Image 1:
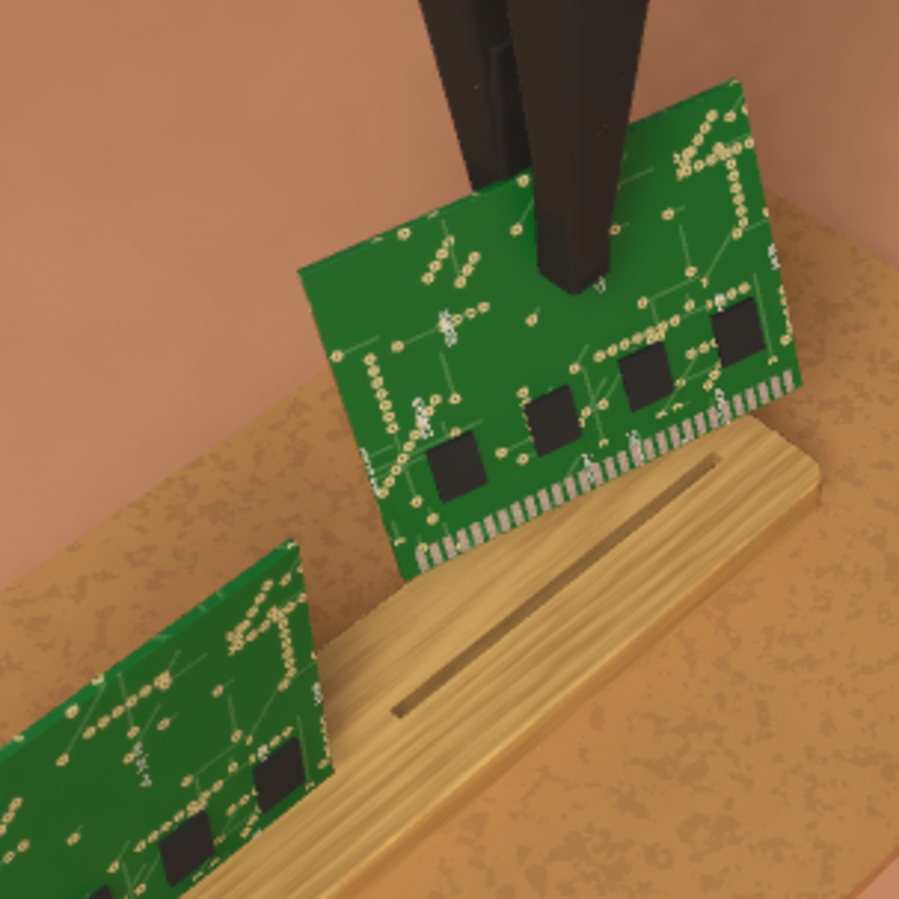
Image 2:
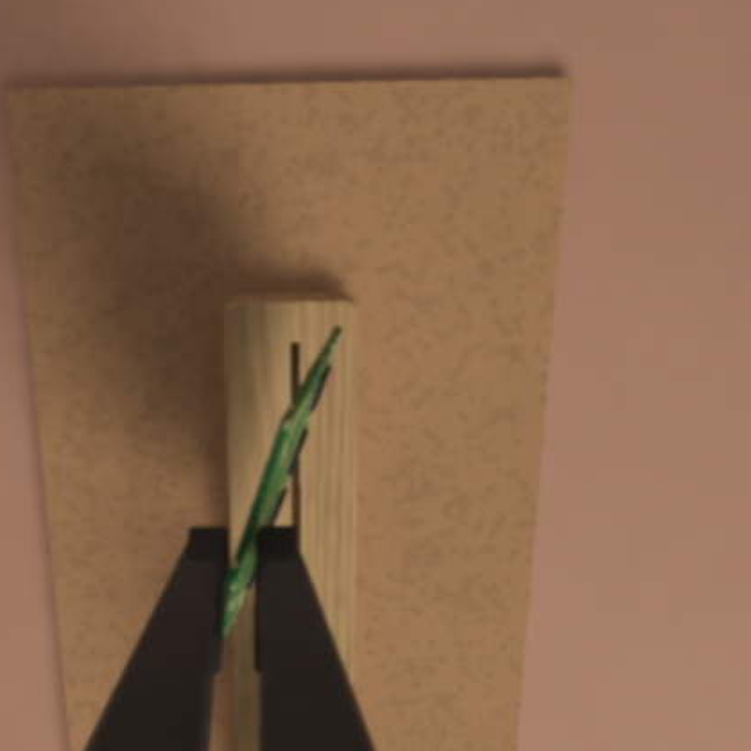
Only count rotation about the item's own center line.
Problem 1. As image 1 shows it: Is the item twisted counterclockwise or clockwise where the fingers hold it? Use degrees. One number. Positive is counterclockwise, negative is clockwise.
-18

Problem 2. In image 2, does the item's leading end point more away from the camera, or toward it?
Away
